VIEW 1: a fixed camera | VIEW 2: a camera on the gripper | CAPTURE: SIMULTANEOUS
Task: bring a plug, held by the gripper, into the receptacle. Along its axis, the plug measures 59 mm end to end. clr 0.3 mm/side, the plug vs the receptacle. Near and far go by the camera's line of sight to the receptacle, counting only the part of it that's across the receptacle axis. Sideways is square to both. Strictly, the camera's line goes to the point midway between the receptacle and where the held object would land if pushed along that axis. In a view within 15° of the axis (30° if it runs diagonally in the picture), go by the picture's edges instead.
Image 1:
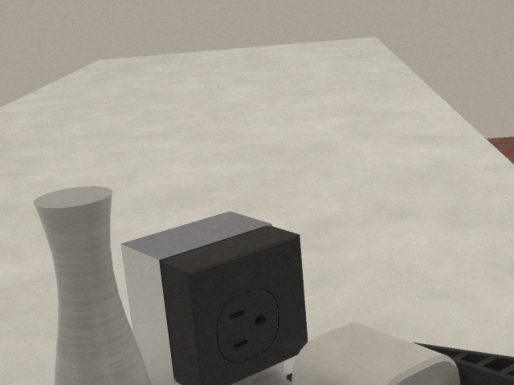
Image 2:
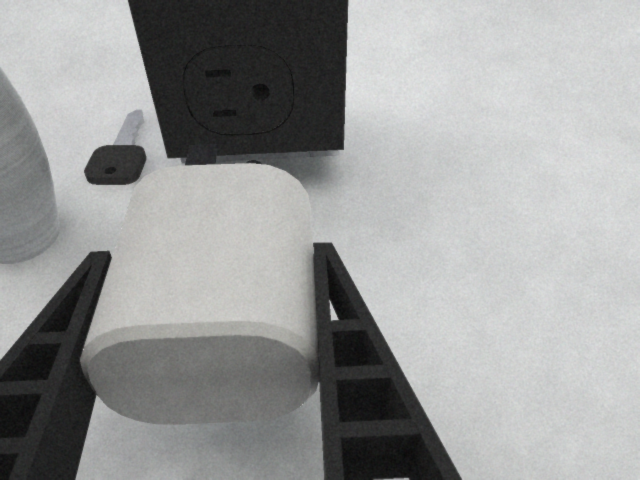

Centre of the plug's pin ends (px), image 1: [301, 353]
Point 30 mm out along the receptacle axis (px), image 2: [235, 157]
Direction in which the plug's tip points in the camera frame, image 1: [-0.59, -0.14, 0.80]
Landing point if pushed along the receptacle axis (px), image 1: [246, 326]

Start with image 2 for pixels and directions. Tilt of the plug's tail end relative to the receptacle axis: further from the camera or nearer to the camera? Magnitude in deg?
1° nearer
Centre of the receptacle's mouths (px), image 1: [248, 325]
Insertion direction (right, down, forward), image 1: [-0.61, -0.16, 0.78]
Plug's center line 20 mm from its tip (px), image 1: [338, 370]
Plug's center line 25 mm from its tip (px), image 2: [220, 240]
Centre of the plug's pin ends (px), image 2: [229, 167]
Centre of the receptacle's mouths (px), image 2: [239, 93]
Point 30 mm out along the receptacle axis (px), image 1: [298, 348]
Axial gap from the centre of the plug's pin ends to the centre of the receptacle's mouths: 34 mm
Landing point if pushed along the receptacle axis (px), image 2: [234, 93]

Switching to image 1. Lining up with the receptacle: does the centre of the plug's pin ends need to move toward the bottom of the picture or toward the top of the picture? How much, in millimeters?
1 mm up
